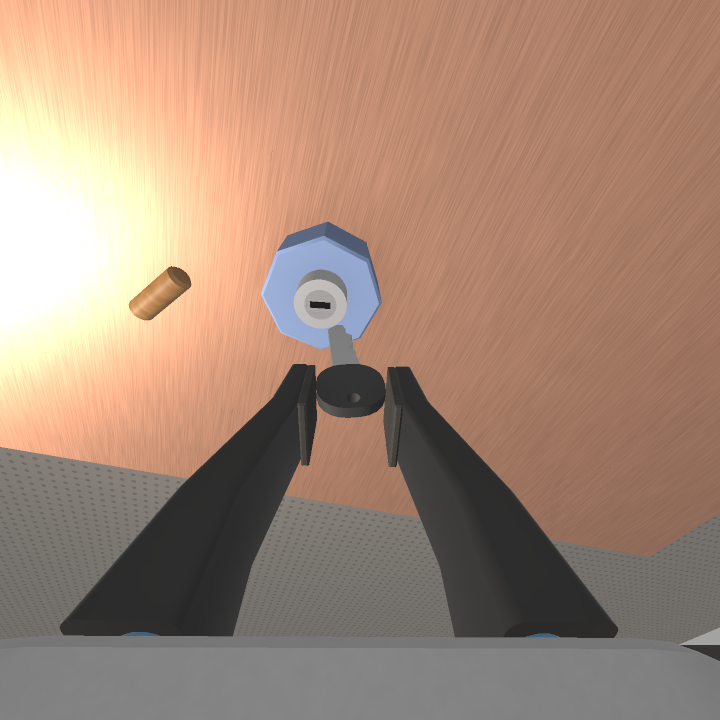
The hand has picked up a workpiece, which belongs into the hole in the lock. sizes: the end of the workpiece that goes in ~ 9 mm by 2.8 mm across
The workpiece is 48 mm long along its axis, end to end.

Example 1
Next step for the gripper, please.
Tilt the workpiece's rear end 7° to the left, pivoting on its tip. Roll it 3° clockwise, as seen from its rear end. Move the workpiece 9.1 mm to the left and 3.4 mm away from the viewer. Then slide it straight in.
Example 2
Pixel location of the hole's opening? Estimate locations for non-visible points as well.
x=320, y=305
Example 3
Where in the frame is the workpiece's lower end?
x=339, y=328
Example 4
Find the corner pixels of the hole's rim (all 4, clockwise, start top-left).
x=310, y=301, x=330, y=302, x=330, y=309, x=310, y=307
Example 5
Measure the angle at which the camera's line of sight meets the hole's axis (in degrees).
25
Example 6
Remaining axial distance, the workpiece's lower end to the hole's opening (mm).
26.4 mm
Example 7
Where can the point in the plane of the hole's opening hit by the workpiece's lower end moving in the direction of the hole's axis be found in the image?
x=340, y=301
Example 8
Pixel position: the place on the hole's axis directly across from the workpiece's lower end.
x=315, y=332
